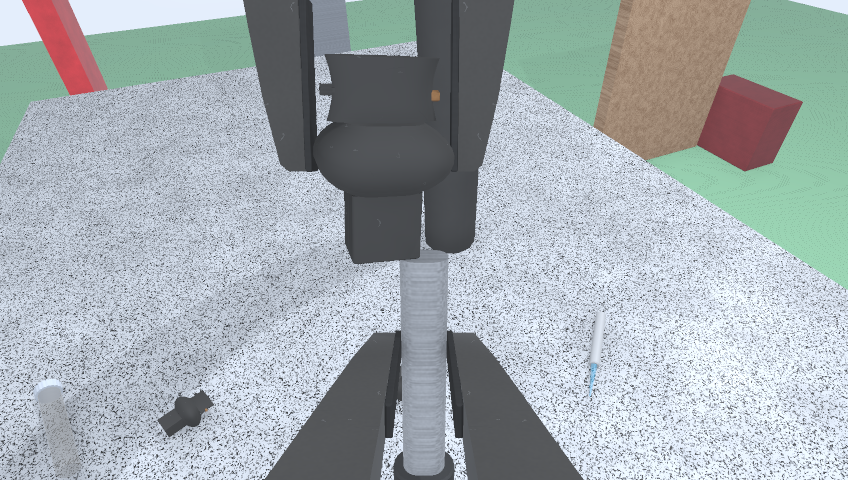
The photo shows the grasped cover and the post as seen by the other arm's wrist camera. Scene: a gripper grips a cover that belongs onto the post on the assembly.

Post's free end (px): (424, 256)
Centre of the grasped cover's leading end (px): (381, 250)
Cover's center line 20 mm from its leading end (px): (382, 169)
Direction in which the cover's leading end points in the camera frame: [-0.04, 0.92, 0.39]
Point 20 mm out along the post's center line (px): (424, 172)
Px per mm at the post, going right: 4.2
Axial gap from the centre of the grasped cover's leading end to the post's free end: 0.7 mm
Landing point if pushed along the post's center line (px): (381, 253)
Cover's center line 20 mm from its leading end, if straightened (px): (378, 168)

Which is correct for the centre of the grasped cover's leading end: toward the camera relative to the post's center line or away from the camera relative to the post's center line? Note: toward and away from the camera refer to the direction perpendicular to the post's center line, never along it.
Away

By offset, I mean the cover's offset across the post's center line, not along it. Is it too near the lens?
No

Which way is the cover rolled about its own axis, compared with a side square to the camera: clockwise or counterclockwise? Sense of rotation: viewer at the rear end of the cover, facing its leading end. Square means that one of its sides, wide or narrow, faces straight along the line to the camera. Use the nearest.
Counterclockwise

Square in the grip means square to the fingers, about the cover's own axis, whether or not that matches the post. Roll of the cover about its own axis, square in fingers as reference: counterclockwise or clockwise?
Counterclockwise

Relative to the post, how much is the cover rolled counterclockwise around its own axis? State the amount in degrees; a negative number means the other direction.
+17

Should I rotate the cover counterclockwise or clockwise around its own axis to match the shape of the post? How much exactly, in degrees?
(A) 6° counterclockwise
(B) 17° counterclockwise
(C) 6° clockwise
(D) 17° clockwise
D

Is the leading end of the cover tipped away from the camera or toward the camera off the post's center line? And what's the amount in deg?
Away, 3°

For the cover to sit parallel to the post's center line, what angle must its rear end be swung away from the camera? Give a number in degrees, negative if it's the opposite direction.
+3

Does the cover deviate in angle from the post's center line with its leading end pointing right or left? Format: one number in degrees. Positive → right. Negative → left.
-2

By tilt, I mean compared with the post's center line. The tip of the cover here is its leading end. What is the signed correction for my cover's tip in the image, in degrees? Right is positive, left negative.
2°
